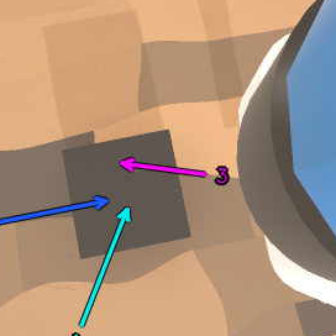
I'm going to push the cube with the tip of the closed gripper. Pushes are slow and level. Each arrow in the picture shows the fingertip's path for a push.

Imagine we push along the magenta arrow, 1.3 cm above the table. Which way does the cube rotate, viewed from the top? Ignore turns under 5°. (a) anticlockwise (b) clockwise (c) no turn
a
